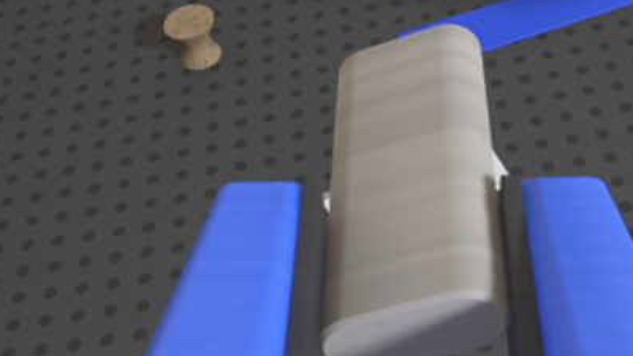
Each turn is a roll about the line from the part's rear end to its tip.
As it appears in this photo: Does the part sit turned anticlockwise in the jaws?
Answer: yes
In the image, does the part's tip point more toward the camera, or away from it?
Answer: away
